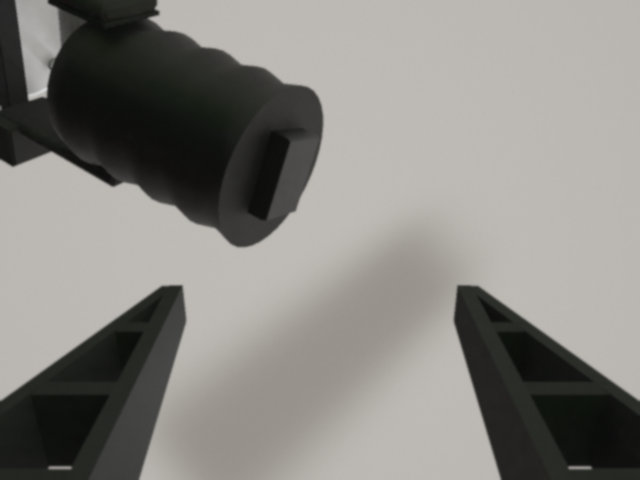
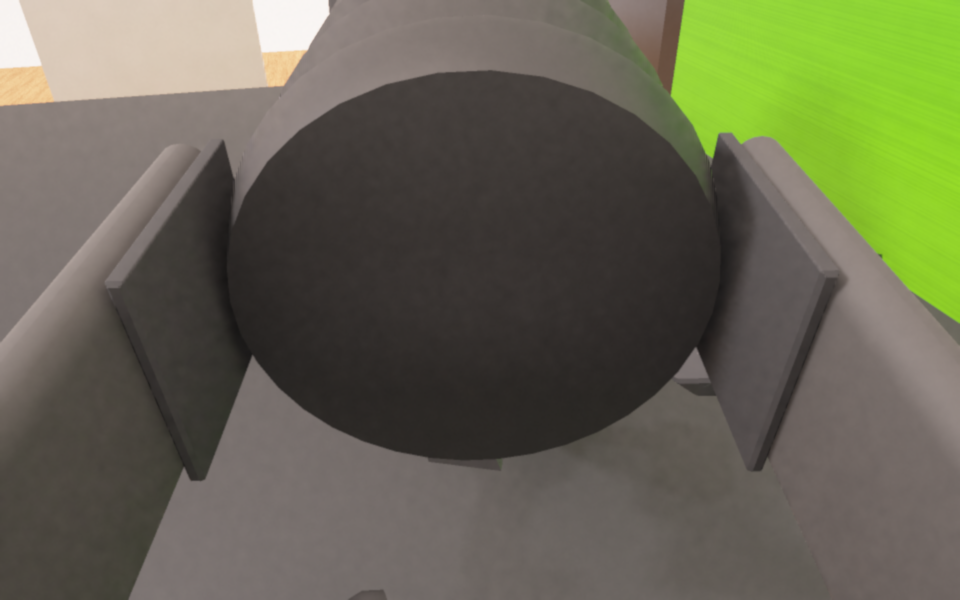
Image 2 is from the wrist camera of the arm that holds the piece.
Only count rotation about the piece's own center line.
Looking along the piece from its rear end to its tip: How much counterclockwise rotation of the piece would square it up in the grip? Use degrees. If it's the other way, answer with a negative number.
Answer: -17
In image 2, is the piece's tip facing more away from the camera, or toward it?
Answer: Away
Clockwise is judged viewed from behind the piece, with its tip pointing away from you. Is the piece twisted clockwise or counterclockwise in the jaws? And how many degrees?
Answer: Counterclockwise, 17°
